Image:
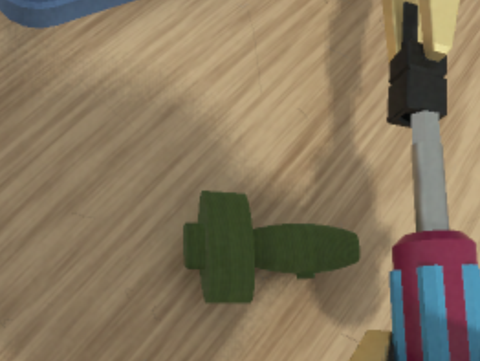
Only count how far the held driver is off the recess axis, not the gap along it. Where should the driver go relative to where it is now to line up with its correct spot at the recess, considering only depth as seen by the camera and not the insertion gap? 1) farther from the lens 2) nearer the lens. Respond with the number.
1
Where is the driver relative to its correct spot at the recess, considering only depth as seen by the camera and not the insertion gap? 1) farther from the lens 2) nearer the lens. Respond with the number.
2
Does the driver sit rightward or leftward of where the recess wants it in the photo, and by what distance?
Rightward, 2.6 mm
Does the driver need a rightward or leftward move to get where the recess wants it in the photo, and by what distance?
Leftward, 2.6 mm
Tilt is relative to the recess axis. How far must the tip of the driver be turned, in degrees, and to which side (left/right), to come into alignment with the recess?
4 degrees, right
